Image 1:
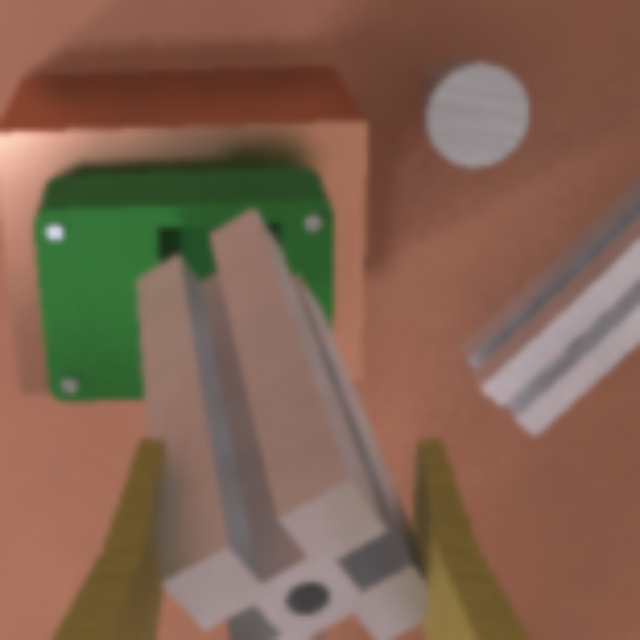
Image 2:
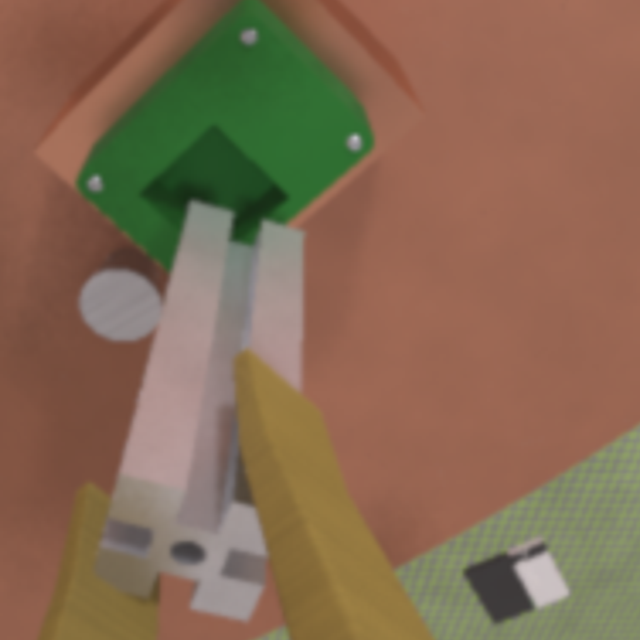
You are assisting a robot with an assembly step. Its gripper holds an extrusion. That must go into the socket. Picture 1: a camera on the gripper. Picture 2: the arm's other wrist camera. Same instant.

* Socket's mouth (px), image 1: (222, 284)
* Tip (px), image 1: (230, 295)
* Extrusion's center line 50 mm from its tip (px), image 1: (260, 413)
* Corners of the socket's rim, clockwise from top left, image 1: (156, 227), (285, 223), (285, 337), (162, 342)
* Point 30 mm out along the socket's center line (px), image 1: (229, 340)
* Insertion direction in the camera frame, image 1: [-0.10, -0.34, 0.94]
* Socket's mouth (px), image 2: (214, 195)
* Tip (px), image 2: (232, 264)
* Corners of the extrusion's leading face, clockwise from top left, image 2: (191, 200), (303, 231), (271, 324), (165, 296)
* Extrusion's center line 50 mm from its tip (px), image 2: (215, 378)
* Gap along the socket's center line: 27.8 mm
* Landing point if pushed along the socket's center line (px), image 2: (236, 220)
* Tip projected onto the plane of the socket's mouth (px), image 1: (224, 247)
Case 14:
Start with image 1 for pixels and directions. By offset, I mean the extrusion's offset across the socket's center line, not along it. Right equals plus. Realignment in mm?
-1.6 mm
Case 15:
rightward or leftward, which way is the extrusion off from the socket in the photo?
rightward
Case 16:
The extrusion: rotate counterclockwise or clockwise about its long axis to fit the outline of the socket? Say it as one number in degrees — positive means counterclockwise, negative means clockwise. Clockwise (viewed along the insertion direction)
-31
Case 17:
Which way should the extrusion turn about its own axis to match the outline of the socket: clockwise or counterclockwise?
Clockwise
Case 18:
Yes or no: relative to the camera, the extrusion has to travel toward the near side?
No
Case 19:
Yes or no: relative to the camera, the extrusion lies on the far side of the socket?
No
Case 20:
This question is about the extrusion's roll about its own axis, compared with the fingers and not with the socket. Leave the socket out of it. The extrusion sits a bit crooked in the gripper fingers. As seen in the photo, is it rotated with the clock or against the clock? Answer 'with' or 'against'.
against
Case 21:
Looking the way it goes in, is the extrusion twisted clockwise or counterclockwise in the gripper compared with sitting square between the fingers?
It's twisted counterclockwise in the gripper.
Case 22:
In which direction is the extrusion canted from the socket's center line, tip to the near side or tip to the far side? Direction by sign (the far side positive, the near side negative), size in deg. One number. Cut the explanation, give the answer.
0
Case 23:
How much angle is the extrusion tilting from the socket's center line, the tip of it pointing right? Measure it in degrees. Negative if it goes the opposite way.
-3
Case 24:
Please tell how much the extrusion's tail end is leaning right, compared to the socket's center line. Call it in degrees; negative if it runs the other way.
+3
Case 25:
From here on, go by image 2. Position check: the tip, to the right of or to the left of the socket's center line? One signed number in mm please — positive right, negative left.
+7.1
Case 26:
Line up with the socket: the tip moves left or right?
Left
